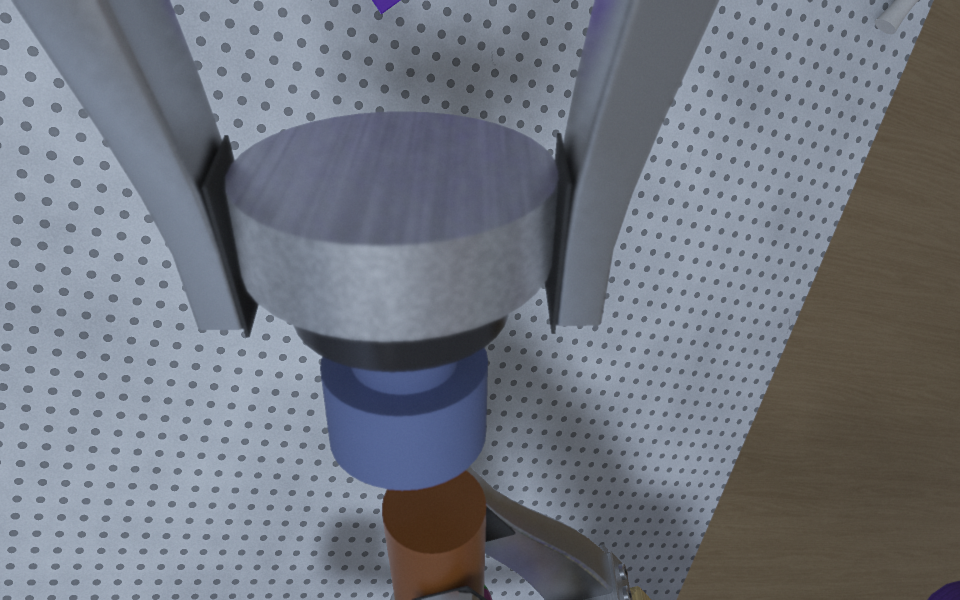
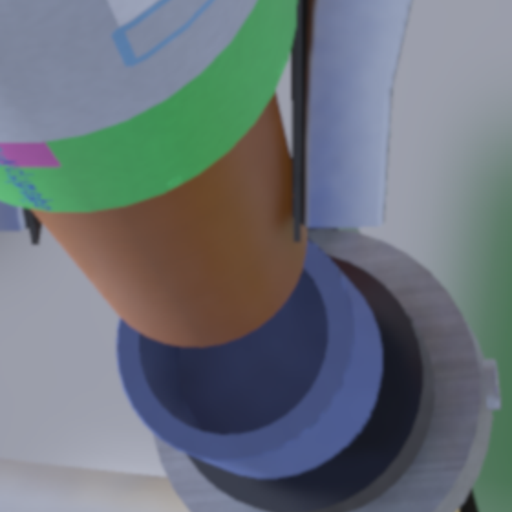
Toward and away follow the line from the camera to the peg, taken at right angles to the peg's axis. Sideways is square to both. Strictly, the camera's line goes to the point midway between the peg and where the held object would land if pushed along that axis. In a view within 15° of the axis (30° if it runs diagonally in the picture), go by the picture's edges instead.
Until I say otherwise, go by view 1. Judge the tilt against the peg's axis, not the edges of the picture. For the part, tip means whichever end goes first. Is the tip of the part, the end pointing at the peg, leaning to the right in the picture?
No
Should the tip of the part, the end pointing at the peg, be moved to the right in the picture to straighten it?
Yes
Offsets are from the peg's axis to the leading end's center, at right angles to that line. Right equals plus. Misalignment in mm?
-4.2 mm
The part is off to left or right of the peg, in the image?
Left
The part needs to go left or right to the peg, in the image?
Right
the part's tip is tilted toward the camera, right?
yes
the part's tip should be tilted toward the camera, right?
no
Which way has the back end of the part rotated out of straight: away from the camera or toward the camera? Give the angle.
Away from the camera, 10°
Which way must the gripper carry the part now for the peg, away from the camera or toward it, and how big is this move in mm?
Toward the camera, 0.7 mm.
